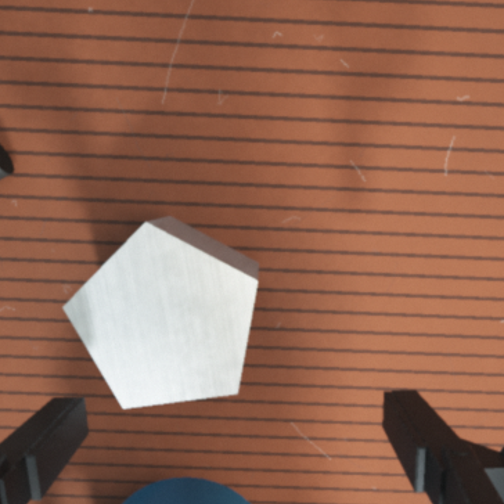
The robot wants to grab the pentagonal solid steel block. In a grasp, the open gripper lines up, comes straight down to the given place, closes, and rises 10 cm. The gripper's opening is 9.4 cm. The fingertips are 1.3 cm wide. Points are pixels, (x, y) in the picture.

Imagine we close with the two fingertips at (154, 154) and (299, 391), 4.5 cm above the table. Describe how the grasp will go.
The fingers miss it, and close on air.
